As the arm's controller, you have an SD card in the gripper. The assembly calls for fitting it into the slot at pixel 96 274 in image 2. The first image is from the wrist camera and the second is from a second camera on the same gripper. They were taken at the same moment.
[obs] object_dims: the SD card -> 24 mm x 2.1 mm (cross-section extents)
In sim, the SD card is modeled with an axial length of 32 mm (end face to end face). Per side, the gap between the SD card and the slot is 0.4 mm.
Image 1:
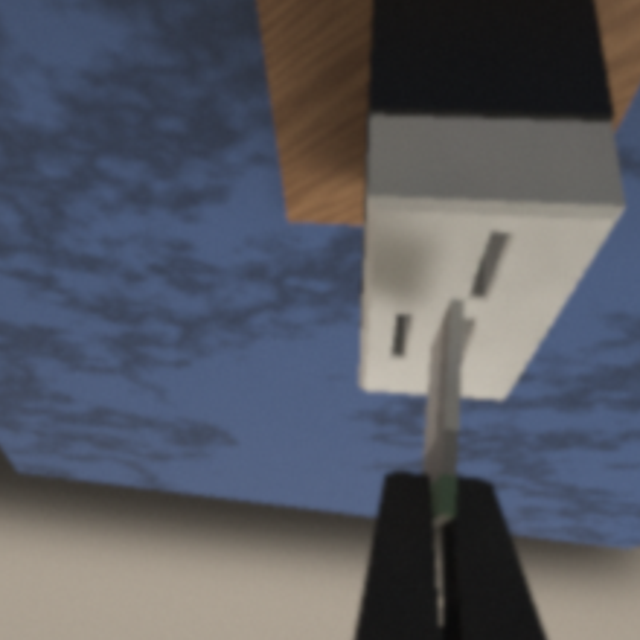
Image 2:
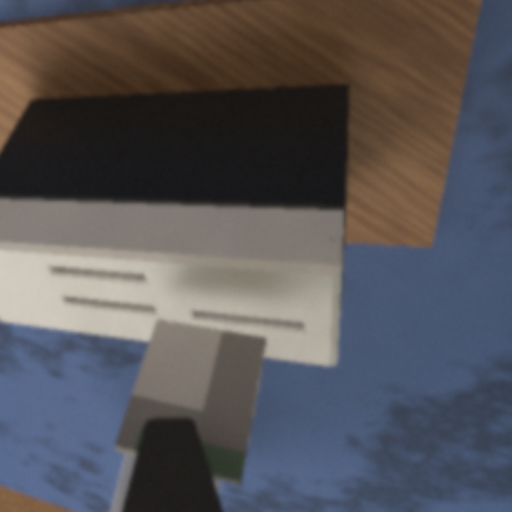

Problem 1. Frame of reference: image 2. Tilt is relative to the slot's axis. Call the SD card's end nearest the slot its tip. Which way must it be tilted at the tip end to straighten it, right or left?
left

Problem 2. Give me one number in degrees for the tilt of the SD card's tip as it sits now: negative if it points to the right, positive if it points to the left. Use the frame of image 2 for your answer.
-3.2°

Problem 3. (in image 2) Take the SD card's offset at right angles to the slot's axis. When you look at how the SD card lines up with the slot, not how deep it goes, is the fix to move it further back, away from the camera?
Yes

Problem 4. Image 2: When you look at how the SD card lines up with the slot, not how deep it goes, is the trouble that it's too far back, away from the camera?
No

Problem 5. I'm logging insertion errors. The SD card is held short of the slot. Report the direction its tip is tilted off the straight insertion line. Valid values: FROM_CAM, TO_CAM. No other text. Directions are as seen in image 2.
FROM_CAM

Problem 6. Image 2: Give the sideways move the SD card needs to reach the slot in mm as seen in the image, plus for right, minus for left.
-28.5 mm

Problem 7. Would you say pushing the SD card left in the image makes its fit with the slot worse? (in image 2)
No
